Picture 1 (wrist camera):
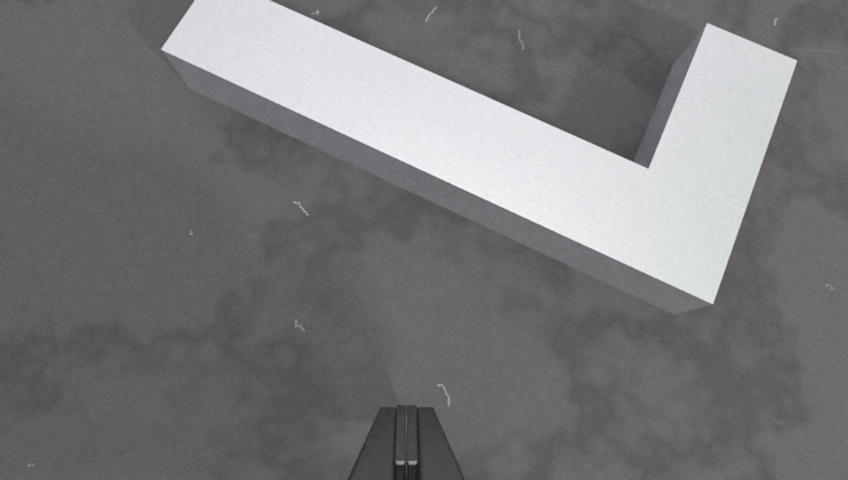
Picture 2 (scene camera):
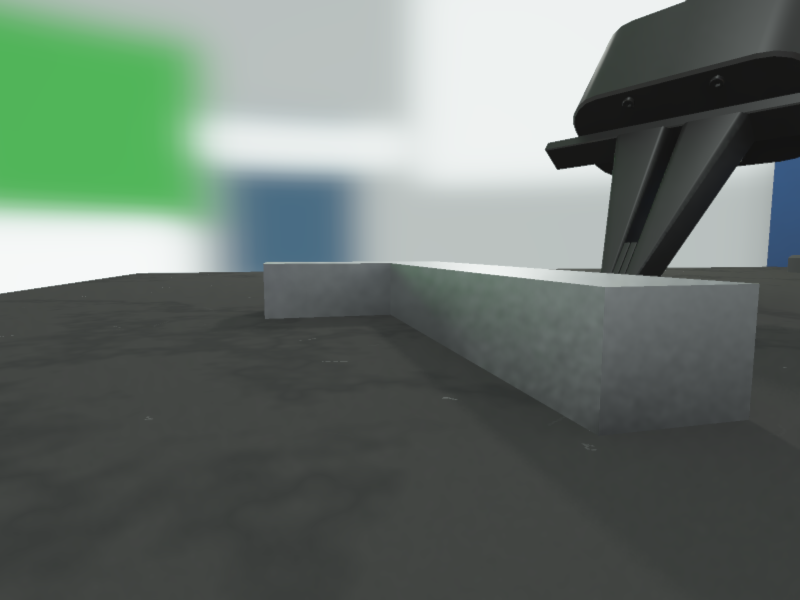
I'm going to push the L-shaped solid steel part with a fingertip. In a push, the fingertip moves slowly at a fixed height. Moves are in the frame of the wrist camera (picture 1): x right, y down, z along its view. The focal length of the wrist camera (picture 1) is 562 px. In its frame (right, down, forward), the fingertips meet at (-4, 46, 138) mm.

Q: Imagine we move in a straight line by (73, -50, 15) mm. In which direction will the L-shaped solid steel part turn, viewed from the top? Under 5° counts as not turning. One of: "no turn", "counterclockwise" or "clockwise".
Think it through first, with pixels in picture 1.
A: The push goes from (406, 425) to (674, 223).
In picture 1, it goes mostly right.
The center of mass is at (506, 141).
The push's line passes below the center of mass.
Pushing right, below the center of mass, turns it counterclockwise.
Answer: counterclockwise

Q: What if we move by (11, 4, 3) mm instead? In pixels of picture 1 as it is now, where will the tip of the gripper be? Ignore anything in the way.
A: (449, 437)

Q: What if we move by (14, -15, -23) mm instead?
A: (471, 391)

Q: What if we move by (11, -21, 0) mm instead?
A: (452, 339)
